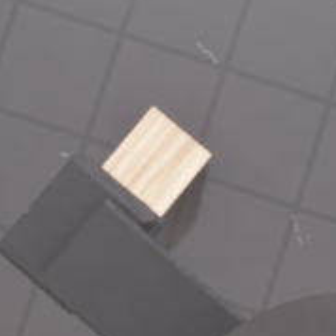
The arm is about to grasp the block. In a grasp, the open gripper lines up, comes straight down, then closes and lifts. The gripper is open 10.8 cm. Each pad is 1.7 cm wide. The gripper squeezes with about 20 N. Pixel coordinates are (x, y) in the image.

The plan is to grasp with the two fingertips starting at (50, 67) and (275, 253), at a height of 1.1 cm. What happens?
It's held firmly, and lifts cleanly.
